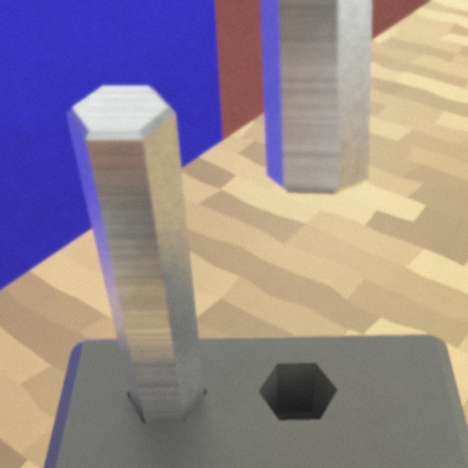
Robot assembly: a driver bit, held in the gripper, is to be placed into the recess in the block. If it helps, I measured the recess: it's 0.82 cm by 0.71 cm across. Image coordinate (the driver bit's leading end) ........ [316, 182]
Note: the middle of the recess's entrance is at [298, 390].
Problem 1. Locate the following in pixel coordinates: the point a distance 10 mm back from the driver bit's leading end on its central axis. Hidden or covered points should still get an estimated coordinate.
[315, 42]
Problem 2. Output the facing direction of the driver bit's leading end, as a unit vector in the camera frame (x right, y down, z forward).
[0.02, 0.93, 0.37]
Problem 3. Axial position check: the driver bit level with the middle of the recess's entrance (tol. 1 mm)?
no
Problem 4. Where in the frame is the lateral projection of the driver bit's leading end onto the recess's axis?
[308, 169]
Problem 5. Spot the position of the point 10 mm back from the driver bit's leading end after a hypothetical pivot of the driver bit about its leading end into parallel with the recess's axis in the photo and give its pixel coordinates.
[324, 58]
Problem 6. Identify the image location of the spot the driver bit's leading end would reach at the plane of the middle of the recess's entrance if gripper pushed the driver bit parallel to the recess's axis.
[303, 403]
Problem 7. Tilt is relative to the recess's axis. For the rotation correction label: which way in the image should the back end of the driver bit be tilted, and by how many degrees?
Right, 4°
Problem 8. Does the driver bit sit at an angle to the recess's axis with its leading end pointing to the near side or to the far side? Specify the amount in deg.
near side, 21°
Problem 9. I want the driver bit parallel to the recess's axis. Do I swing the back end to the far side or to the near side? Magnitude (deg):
near side, 21°
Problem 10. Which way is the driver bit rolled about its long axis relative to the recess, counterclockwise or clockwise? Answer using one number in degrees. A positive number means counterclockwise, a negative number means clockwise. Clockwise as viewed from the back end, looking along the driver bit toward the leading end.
-12
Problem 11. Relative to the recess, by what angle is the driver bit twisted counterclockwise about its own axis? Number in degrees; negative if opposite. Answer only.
-12
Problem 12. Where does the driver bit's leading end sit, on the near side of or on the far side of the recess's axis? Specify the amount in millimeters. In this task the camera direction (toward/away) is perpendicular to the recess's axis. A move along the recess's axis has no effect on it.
near side, 1.6 mm
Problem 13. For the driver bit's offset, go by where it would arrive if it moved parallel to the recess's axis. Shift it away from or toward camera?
Away
